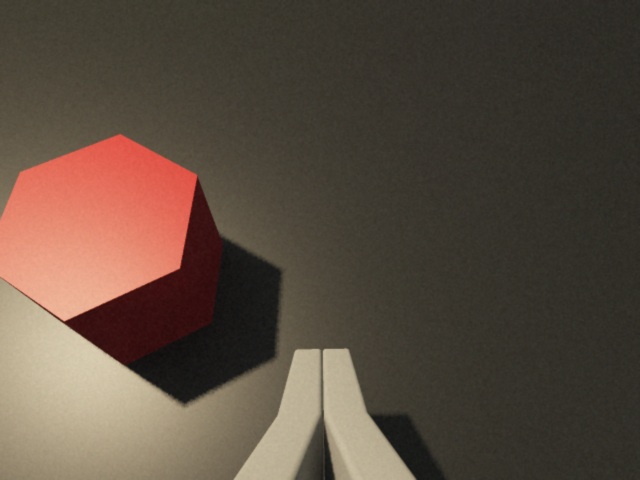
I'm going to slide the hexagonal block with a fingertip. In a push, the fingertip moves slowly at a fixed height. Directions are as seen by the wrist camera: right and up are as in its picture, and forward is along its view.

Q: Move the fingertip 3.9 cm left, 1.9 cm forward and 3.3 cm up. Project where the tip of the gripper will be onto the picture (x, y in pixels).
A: (168, 229)

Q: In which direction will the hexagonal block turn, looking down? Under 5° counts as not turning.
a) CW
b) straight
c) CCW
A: c
